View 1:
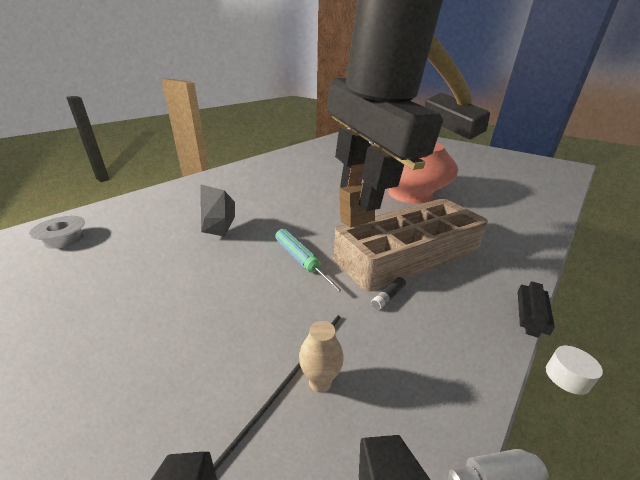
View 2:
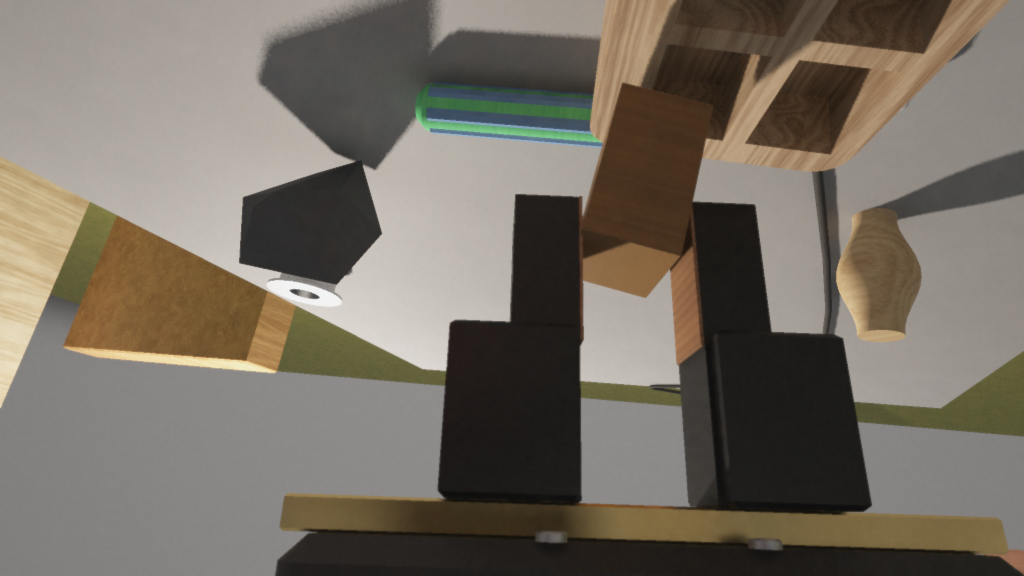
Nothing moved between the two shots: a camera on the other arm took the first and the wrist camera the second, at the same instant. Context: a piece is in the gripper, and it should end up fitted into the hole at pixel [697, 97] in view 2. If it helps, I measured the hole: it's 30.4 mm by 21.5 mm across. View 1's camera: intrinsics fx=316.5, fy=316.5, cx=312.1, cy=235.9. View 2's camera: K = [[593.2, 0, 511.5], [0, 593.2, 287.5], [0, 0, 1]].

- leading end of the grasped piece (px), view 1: (357, 221)
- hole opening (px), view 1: (364, 231)
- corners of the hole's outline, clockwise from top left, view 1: (346, 230), (370, 223), (383, 233), (358, 240)
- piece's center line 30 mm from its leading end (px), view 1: (357, 192)
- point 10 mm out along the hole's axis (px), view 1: (365, 223)
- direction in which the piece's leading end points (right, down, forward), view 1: [0.07, 0.90, 0.43]
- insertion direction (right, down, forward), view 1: [-0.01, 0.85, 0.52]
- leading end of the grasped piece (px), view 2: (651, 130)
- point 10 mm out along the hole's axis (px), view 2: (695, 134)
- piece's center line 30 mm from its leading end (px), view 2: (622, 246)
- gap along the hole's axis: 8.4 mm
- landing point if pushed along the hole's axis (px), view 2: (653, 100)
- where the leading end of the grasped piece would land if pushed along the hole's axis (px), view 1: (356, 228)

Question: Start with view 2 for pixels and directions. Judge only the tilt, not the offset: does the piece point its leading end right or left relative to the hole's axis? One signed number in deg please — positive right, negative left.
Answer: 8

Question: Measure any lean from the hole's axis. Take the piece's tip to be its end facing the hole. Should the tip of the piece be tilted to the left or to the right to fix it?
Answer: The tip should be tilted to the left.

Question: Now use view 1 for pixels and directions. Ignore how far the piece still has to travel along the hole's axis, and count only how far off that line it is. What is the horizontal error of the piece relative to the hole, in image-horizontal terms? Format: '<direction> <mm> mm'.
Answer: left 8.4 mm

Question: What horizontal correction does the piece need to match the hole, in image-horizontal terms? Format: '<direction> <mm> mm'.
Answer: right 8.4 mm
